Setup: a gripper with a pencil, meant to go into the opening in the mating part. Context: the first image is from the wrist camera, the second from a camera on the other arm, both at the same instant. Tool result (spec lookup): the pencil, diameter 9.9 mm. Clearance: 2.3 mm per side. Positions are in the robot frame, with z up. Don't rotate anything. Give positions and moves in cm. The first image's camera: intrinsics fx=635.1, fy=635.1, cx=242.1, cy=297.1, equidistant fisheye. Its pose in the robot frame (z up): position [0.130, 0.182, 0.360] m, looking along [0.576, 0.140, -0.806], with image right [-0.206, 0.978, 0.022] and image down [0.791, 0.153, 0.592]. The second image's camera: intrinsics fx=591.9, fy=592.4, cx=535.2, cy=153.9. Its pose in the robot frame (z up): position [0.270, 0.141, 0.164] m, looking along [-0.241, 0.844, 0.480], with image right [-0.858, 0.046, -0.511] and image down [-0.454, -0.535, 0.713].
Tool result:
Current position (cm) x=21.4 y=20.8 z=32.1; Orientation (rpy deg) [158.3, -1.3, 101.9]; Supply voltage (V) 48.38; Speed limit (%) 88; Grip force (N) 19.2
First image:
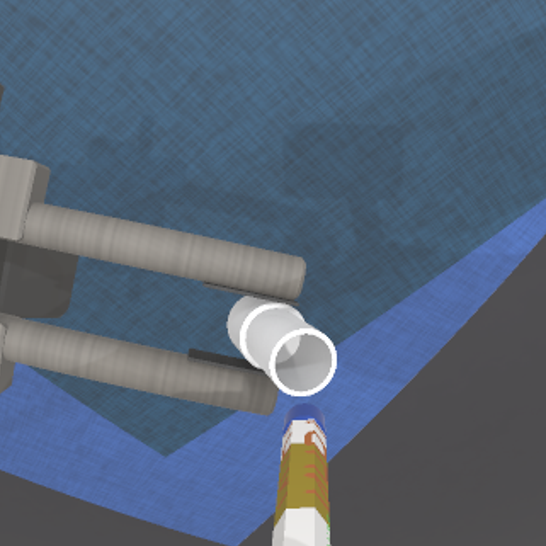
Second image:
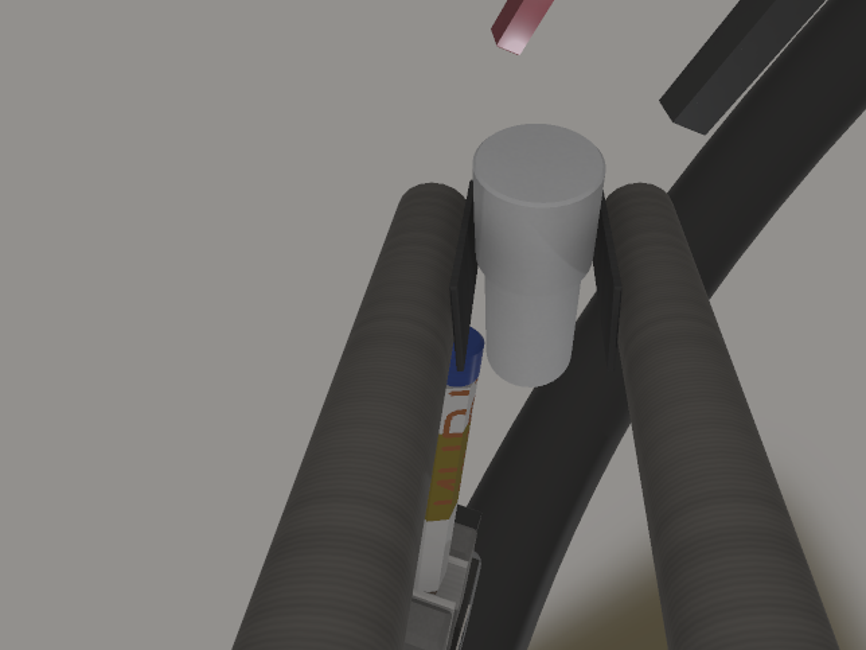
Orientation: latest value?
[158.3, -1.3, 101.9]
